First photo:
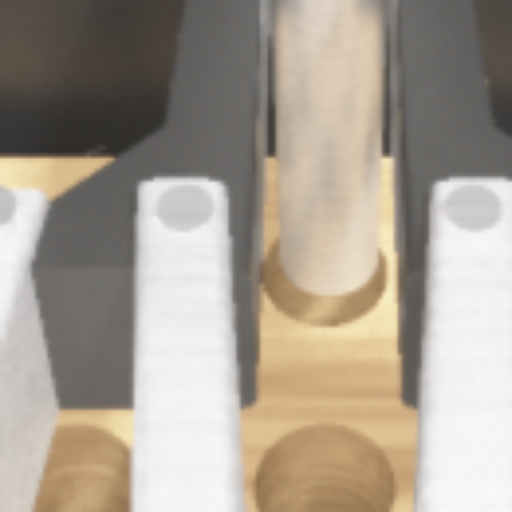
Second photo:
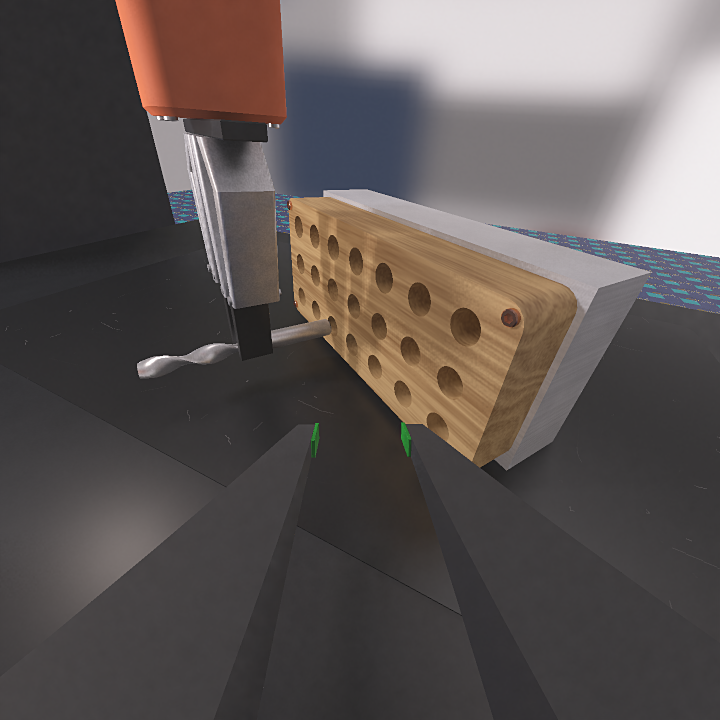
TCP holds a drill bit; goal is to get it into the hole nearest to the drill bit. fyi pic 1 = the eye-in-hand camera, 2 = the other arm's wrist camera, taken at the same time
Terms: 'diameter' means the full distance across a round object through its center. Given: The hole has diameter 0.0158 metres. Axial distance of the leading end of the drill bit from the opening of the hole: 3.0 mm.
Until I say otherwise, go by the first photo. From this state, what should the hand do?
It's lined up and straight, so slide it straight in.
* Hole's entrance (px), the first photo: (325,272)
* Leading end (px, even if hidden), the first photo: (329,259)
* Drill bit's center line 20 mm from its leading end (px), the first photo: (329,156)
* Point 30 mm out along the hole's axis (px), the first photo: (324,115)
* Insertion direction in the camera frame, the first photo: [0.00, 0.74, 0.67]
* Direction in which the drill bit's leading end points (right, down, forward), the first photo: [0.00, 0.74, 0.67]
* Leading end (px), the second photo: (328,326)
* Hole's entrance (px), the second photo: (332,326)
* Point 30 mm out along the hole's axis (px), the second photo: (294,335)
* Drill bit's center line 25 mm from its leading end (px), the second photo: (296,334)
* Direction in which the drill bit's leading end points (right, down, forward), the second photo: [0.85, -0.26, 0.45]
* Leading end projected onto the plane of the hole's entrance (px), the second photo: (332,325)
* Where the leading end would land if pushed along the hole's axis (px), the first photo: (329,273)
